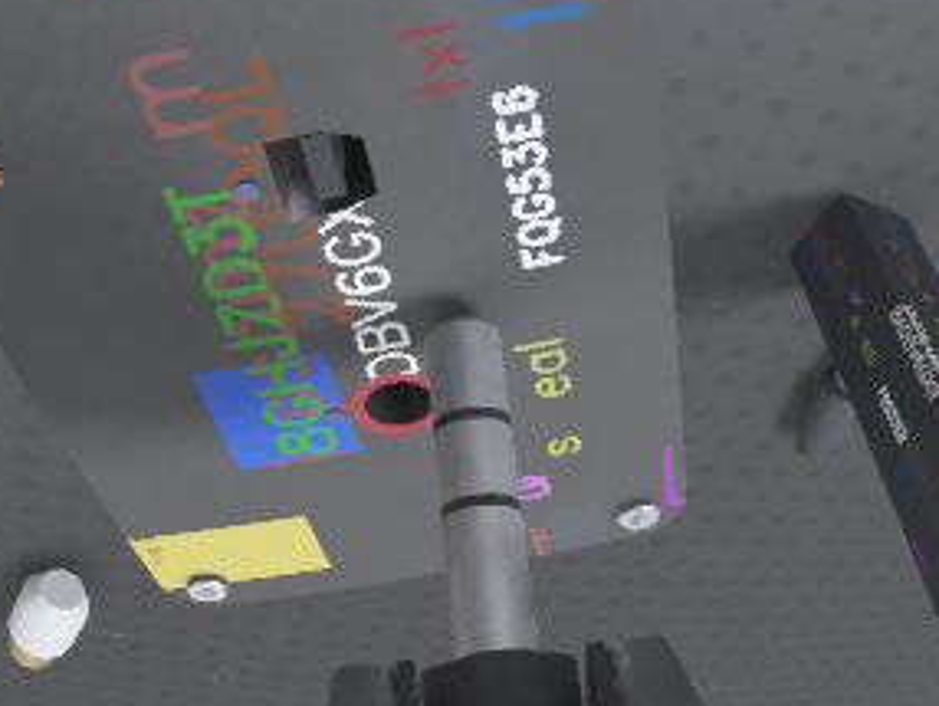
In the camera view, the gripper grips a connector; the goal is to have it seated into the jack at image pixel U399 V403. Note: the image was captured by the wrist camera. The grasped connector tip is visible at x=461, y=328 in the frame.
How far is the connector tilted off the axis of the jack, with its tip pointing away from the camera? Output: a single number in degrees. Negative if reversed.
-14
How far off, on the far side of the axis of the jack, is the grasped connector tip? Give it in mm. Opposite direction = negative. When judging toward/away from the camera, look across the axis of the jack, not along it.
-11.3
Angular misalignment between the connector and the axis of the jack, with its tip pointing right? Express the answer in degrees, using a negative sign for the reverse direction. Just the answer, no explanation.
1
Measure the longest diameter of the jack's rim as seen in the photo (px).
70 px
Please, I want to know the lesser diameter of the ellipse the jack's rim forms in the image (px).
44 px
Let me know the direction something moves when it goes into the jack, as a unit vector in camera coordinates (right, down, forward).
[-0.11, -0.59, 0.80]
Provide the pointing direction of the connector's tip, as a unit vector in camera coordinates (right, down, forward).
[-0.10, -0.77, 0.64]
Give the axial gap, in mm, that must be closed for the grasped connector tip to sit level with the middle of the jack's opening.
1.6 mm
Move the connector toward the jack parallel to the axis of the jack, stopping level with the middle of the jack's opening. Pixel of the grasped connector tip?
x=459, y=314
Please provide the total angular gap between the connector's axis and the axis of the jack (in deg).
14°
